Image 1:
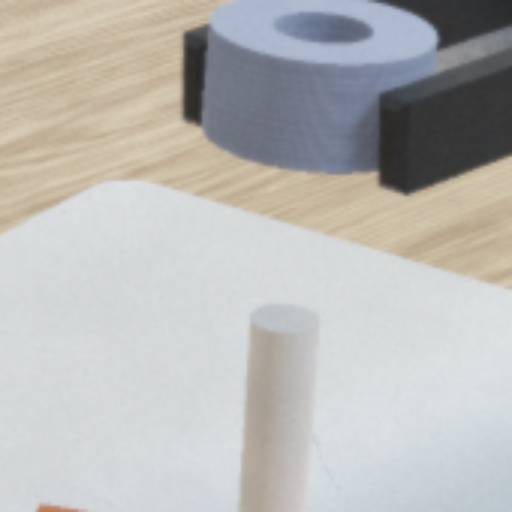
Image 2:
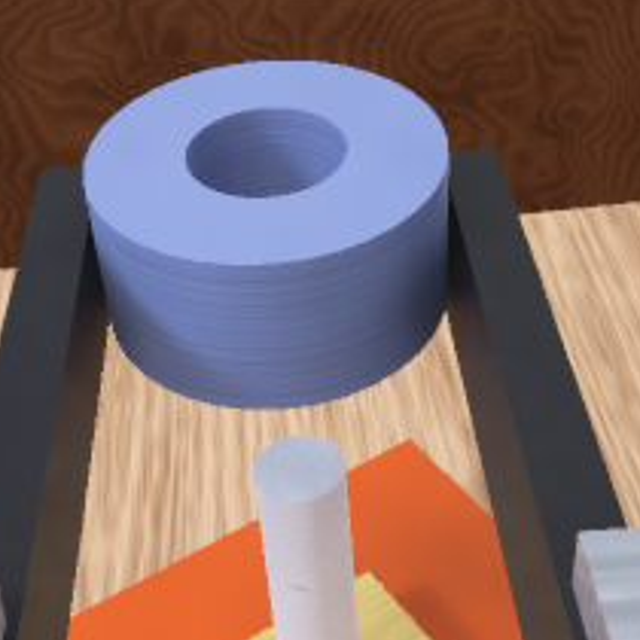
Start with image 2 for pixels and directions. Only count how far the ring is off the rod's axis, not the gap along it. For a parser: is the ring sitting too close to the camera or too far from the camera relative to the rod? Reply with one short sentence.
It is too close to the camera.
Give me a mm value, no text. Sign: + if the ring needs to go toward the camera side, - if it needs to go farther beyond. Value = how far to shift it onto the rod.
-4.8
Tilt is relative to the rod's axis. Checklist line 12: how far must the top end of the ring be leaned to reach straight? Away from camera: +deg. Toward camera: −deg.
2.7°
